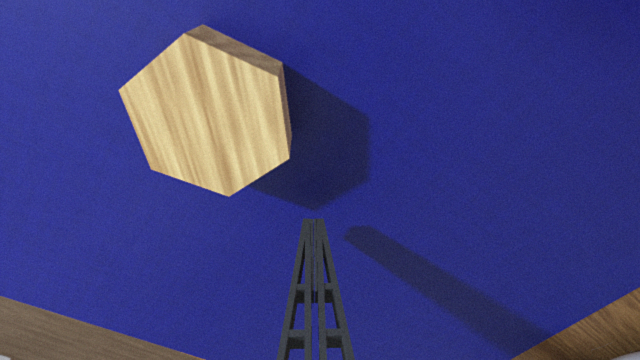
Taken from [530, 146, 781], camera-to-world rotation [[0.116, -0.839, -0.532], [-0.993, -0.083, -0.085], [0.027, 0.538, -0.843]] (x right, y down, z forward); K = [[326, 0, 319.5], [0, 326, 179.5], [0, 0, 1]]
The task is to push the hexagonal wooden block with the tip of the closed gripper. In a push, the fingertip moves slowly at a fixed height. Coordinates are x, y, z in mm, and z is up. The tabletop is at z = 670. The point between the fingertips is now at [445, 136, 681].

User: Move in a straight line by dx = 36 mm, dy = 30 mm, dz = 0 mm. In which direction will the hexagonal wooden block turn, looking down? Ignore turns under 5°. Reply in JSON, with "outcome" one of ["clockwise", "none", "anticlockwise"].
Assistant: {"outcome": "none"}
